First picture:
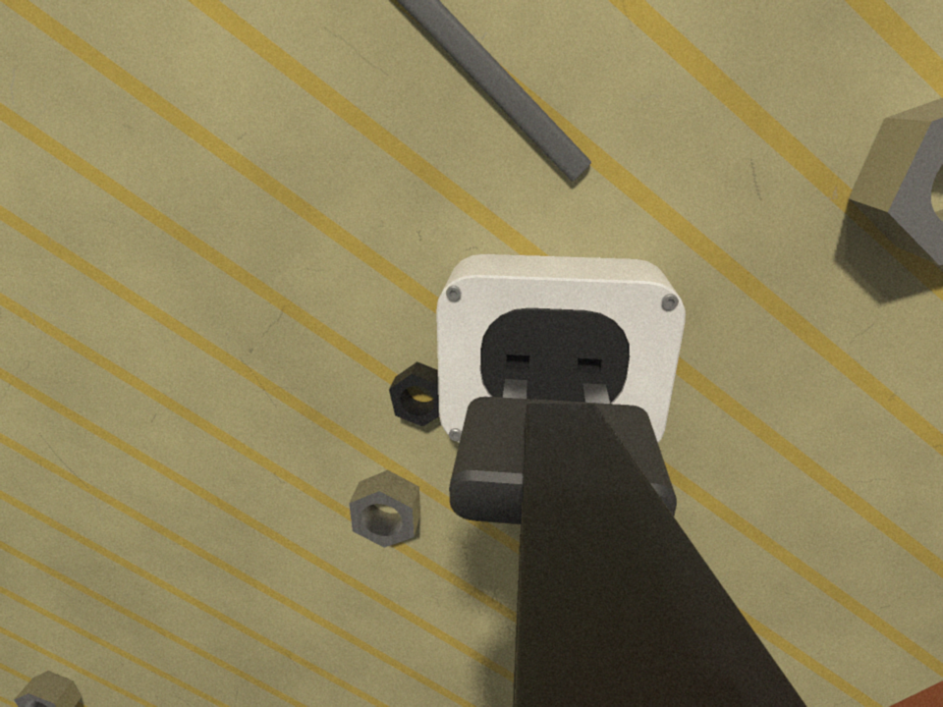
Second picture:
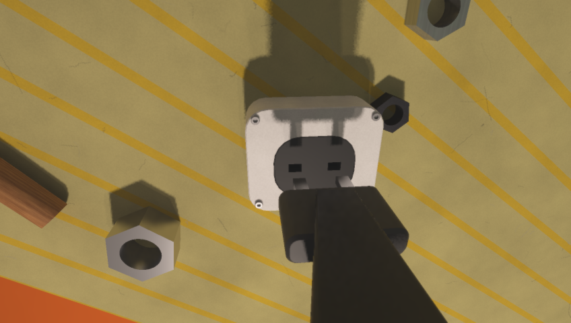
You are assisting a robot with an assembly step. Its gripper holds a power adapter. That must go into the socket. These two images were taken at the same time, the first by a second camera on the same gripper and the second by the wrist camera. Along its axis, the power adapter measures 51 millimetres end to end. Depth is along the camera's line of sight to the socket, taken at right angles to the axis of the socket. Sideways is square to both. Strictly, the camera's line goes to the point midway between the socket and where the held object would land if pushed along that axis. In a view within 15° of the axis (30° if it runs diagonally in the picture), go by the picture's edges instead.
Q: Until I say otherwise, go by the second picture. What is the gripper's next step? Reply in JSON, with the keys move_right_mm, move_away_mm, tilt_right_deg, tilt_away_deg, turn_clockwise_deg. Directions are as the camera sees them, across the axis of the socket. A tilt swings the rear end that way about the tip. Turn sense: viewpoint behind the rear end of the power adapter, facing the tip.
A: {"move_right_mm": 0.0, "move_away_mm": 0.0, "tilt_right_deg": 0, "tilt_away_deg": 0, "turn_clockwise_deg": 0}
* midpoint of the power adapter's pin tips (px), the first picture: [554, 387]
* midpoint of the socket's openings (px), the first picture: [553, 364]
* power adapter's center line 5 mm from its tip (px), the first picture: [554, 395]
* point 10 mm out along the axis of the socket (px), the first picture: [553, 379]
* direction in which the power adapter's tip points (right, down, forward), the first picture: [0.11, -0.43, 0.90]
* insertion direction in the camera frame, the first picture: [0.11, -0.43, 0.90]
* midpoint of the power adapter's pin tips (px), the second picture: [320, 180]
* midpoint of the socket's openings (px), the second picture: [314, 167]
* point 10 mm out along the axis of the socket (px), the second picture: [318, 175]
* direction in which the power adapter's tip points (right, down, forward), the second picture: [-0.10, -0.43, 0.90]
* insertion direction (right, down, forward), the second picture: [-0.10, -0.43, 0.90]
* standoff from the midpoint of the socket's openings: 14.7 mm
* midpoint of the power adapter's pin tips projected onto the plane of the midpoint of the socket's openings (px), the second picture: [314, 167]
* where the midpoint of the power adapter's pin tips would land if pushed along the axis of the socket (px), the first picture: [553, 364]
